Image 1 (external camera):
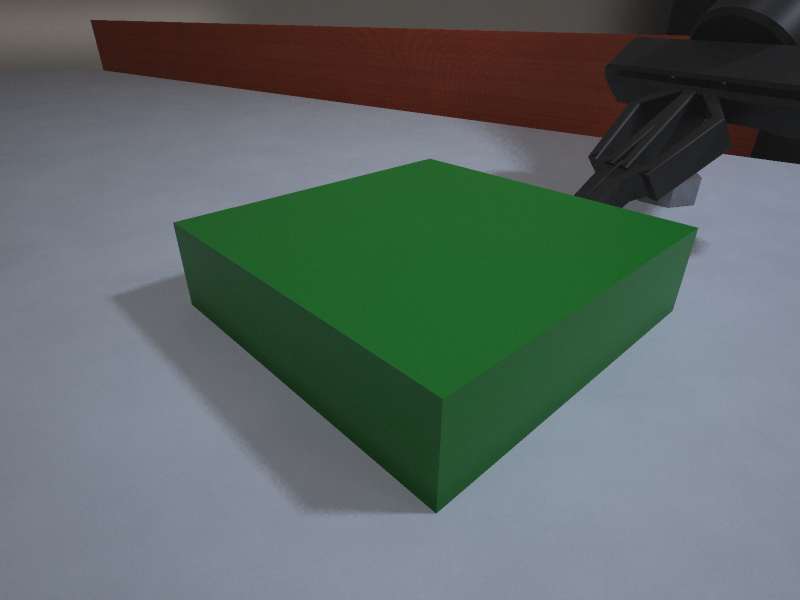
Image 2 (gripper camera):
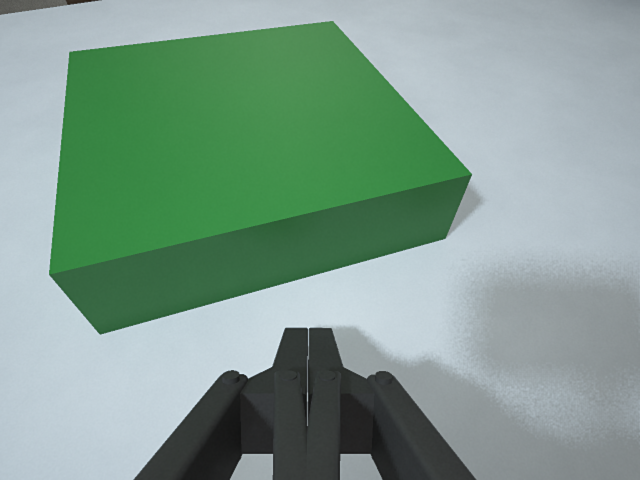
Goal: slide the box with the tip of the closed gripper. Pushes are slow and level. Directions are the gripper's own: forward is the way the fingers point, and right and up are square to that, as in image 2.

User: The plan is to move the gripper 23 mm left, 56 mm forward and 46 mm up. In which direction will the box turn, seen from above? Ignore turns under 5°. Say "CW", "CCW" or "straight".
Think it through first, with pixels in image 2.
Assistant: The push goes from (308, 350) to (262, 207).
In image 2, it goes mostly up.
The center of mass is at (245, 139). Projected to the push's height, it's at (246, 148).
The push's line passes through the center of mass.
Pushing up, through the center of mass, slides it with almost no turn.
Answer: straight

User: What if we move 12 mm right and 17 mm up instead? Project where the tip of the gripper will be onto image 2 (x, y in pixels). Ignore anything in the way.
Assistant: (343, 305)
